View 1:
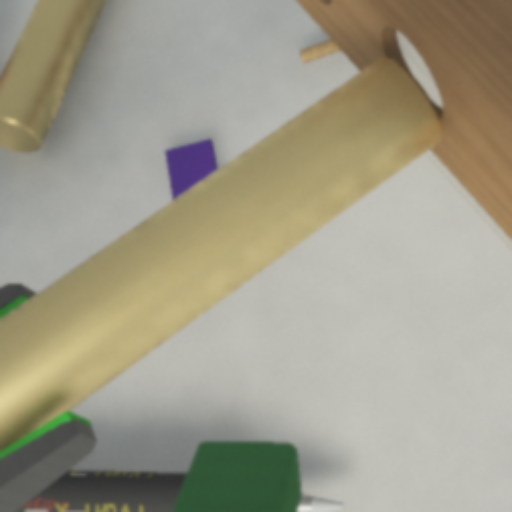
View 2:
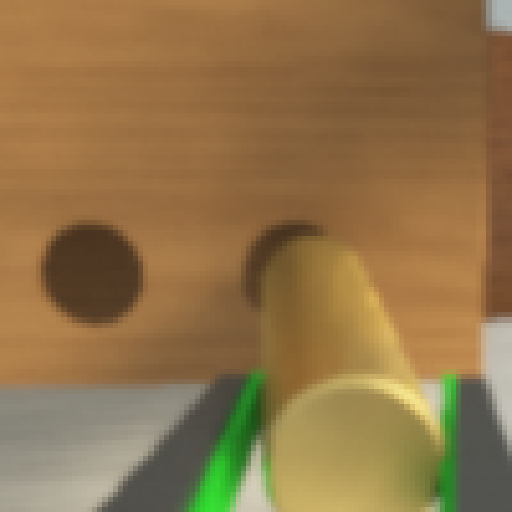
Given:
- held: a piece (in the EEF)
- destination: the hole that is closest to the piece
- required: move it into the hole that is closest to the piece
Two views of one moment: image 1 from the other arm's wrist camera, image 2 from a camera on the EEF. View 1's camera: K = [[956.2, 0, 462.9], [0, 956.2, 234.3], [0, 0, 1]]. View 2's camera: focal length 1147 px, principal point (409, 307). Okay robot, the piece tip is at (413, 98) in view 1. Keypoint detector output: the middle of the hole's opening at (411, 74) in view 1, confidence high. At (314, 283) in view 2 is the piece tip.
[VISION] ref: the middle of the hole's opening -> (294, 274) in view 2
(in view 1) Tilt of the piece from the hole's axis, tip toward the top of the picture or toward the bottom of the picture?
up
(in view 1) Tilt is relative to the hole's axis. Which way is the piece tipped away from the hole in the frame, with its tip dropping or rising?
rising
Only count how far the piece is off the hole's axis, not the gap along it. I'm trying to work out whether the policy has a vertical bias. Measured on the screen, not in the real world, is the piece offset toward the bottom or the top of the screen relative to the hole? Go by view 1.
Bottom
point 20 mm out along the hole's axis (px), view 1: (328, 124)
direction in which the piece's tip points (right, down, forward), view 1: [0.77, -0.59, 0.25]
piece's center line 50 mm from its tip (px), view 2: (327, 340)
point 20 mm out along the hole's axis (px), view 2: (291, 288)
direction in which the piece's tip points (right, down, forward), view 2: [-0.12, -0.20, 0.97]
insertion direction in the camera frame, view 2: [-0.07, -0.16, 0.98]
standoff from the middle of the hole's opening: 3 mm
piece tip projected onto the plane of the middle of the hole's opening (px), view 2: (314, 281)
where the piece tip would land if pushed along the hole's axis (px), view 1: (423, 91)
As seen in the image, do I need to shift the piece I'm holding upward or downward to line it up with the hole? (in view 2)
upward
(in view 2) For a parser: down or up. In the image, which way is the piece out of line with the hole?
down
